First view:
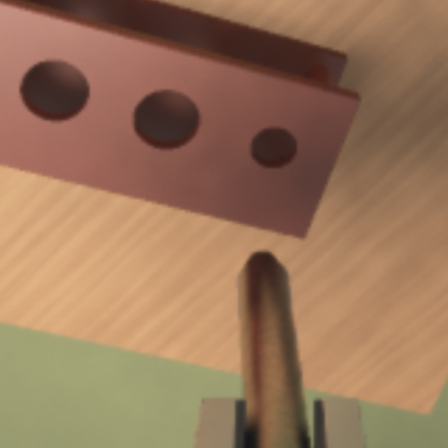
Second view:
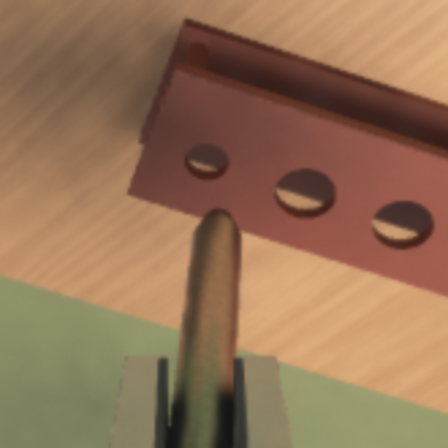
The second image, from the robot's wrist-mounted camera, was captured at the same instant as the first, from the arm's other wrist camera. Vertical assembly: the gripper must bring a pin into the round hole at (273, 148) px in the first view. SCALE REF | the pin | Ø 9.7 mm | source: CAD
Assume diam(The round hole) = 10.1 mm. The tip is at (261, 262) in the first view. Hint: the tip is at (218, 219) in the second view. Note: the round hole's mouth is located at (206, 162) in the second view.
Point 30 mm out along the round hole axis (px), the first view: (284, 230)
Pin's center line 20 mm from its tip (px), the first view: (268, 334)
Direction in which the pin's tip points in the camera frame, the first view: [-0.07, -0.34, 0.94]
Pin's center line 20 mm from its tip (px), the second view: (212, 296)
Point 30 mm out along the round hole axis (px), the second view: (196, 256)
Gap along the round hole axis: 28.3 mm
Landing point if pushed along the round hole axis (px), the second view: (225, 133)
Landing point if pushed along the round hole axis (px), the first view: (254, 181)
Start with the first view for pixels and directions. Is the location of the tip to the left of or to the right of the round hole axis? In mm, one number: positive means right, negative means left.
-4.9
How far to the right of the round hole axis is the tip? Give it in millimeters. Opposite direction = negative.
-4.9
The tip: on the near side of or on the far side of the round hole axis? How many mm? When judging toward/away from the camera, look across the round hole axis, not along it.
Far side, 7.5 mm
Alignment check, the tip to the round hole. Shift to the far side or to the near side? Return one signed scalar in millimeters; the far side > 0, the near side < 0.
-7.5
